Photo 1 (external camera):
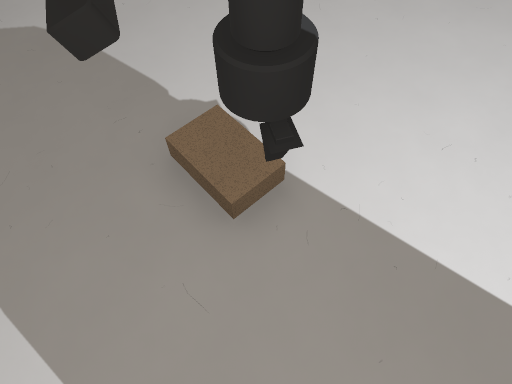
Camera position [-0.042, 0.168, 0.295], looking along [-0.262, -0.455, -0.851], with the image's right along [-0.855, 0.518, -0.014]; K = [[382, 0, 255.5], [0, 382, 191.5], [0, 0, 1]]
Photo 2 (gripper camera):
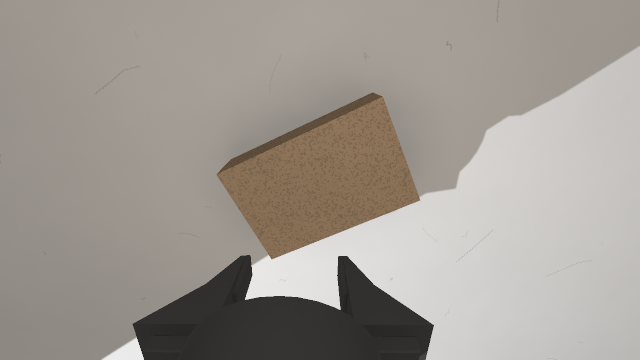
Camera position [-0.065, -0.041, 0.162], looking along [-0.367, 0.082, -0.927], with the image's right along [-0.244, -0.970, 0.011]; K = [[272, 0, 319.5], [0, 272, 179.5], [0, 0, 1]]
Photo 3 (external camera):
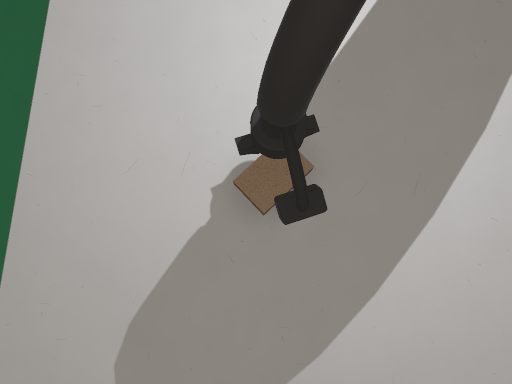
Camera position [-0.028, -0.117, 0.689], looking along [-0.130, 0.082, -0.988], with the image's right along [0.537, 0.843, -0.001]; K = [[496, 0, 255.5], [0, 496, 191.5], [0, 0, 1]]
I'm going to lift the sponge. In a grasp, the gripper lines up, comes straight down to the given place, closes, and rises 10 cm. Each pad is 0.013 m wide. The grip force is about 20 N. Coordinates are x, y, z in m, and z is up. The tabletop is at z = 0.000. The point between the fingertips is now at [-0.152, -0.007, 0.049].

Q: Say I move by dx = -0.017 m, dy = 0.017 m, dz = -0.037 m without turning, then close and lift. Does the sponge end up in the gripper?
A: No

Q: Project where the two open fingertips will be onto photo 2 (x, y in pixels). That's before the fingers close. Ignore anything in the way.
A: [248, 253] and [315, 253]

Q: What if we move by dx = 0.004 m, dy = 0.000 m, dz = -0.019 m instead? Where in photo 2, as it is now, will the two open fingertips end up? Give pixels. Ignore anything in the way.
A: [256, 237] and [333, 238]

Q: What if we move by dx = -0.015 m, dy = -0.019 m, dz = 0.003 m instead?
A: [294, 284] and [379, 284]
